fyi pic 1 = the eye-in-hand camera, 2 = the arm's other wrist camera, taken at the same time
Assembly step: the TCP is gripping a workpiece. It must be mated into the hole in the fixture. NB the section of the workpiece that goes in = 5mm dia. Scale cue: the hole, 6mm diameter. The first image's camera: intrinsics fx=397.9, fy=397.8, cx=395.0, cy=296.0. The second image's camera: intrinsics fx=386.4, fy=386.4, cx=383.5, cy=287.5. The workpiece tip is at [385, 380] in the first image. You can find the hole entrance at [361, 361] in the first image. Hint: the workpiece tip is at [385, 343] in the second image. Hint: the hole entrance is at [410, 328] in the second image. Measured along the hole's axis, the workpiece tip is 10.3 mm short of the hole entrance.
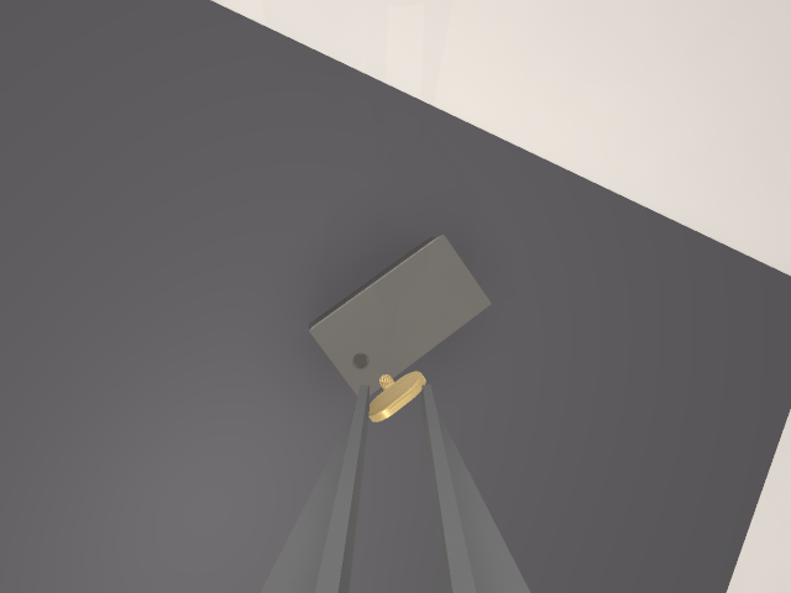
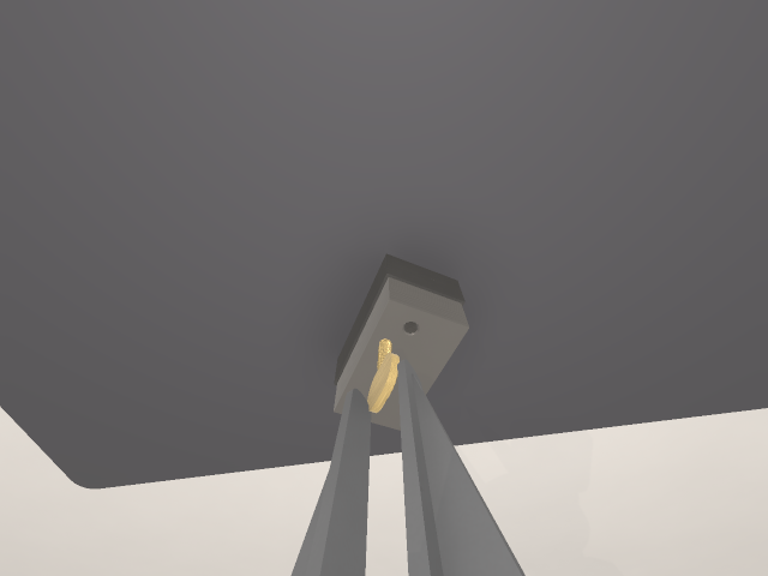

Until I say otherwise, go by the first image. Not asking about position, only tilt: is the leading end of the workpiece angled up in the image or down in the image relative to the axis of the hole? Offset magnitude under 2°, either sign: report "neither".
neither
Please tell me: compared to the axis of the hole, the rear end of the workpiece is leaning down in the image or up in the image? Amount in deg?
down, 1°
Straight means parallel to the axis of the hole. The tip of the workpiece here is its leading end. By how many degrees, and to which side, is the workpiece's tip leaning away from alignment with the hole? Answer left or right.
3 degrees, left
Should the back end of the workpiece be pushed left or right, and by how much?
Left, 3°
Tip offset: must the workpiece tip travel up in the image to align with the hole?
yes
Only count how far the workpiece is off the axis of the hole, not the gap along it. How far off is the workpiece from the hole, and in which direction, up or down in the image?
5.8 mm down
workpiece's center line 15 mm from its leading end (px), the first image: [392, 390]
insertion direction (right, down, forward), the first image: [-0.14, -0.02, 0.99]
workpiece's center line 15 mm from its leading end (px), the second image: [383, 370]
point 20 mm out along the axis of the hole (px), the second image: [414, 360]
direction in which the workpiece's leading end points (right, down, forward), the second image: [0.04, -0.51, 0.86]
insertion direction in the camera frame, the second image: [-0.01, -0.50, 0.86]
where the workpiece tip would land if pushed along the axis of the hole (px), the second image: [385, 327]
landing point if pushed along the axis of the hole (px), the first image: [382, 374]
